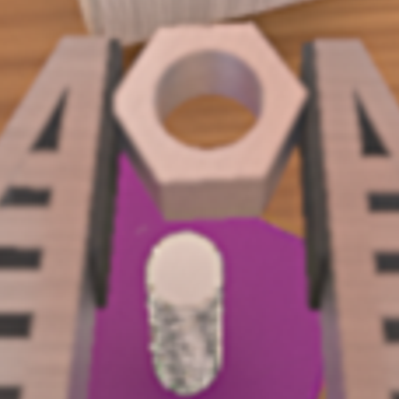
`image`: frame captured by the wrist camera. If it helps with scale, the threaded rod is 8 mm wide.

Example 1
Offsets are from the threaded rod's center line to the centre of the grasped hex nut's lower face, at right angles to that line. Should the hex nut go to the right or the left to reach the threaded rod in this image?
The left

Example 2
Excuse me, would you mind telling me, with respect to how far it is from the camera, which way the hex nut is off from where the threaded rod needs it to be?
Too near the camera
